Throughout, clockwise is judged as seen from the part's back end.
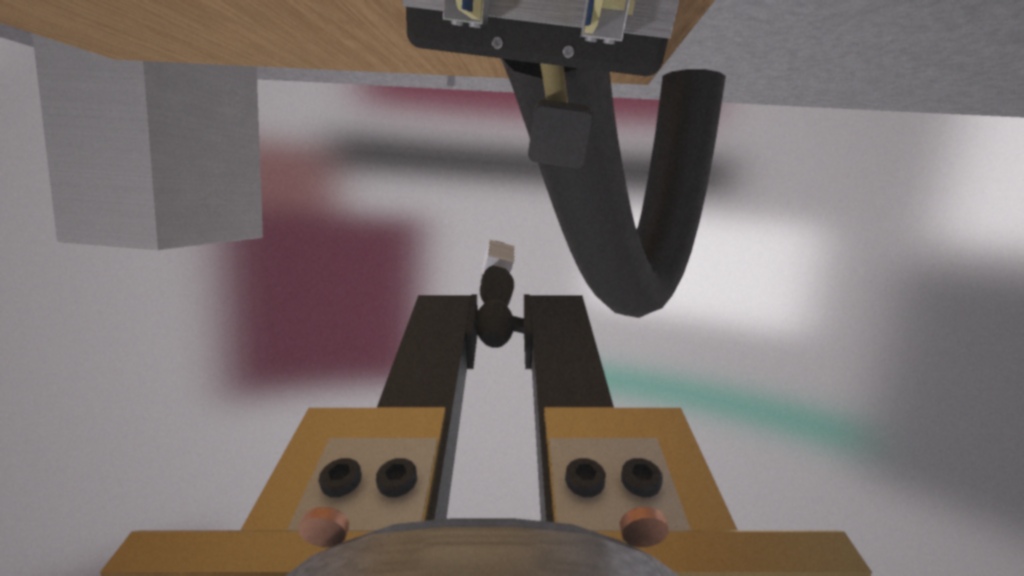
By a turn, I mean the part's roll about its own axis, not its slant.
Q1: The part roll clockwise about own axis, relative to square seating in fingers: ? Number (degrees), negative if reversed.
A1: 16
